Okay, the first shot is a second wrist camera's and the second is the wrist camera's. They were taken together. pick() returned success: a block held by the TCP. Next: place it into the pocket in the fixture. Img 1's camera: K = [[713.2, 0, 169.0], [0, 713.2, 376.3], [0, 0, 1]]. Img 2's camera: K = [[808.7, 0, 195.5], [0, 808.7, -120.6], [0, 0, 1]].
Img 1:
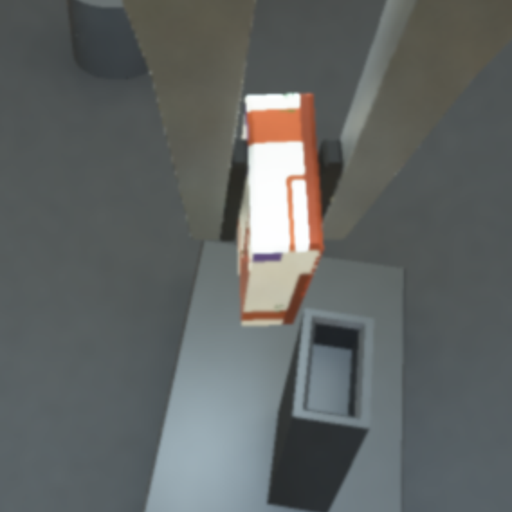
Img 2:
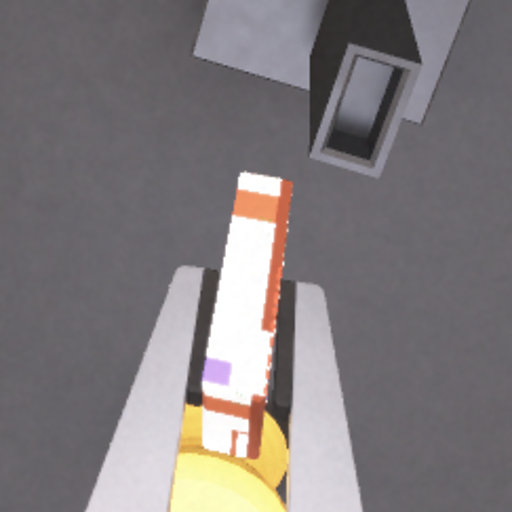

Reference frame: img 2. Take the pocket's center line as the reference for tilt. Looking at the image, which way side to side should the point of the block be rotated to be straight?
Left

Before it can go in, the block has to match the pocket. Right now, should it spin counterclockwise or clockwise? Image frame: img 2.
clockwise

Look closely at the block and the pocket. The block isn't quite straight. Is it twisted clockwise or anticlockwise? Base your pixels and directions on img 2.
anticlockwise

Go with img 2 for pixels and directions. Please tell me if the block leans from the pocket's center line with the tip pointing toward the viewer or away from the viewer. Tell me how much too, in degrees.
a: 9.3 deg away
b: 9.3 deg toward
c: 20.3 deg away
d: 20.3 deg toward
d

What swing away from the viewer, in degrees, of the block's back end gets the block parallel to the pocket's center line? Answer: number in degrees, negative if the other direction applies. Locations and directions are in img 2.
-20.3
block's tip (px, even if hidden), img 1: (264, 265)
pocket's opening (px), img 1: (335, 365)
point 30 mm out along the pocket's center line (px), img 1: (369, 268)
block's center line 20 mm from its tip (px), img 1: (274, 214)
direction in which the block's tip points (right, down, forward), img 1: [0.05, 0.21, 0.98]
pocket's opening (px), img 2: (364, 112)
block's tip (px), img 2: (264, 210)
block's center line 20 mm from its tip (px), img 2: (245, 330)
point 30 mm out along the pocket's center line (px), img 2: (375, 208)
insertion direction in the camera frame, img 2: [0.14, -0.27, 0.95]
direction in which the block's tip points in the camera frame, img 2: [0.20, -0.58, 0.79]
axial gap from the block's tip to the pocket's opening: 33 mm
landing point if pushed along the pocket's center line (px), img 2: (272, 107)
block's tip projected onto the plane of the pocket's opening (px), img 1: (246, 371)
